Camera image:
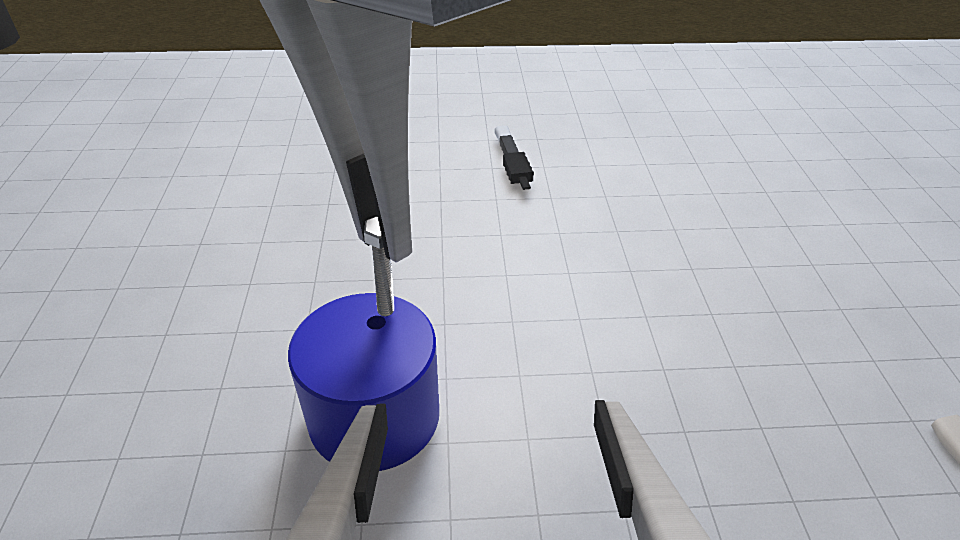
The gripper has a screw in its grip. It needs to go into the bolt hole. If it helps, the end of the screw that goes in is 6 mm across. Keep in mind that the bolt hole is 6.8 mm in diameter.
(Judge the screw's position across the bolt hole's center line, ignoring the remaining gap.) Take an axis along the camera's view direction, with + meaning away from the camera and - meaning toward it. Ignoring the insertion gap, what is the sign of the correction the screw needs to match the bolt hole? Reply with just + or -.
-
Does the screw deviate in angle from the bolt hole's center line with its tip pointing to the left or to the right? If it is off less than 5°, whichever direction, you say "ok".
ok
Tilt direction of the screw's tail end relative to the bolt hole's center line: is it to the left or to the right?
Right
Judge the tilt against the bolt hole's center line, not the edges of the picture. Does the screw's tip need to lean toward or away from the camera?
It needs to lean toward the camera.
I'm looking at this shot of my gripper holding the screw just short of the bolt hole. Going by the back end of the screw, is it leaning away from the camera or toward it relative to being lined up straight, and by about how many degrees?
Toward the camera, 3.6°
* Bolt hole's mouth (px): x=376, y=322
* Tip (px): x=385, y=310
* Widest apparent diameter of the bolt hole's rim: 19 px
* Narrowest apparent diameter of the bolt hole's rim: 14 px
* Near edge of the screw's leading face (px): x=386, y=317
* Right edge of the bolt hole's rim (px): x=385, y=321
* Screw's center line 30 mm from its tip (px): x=381, y=249
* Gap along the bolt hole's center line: 2.7 mm
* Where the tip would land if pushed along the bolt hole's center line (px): x=386, y=316
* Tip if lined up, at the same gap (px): x=375, y=317
